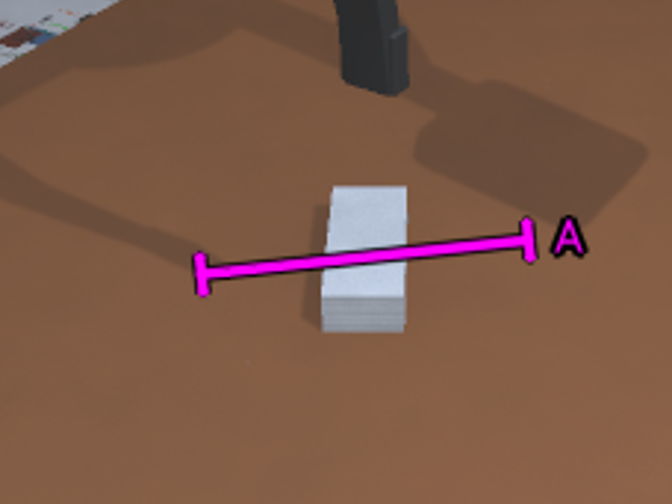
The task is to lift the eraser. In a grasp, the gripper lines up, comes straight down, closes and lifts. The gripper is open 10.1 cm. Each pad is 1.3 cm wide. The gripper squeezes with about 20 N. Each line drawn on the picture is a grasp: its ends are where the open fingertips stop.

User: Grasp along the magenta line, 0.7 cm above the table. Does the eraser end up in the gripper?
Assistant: Yes
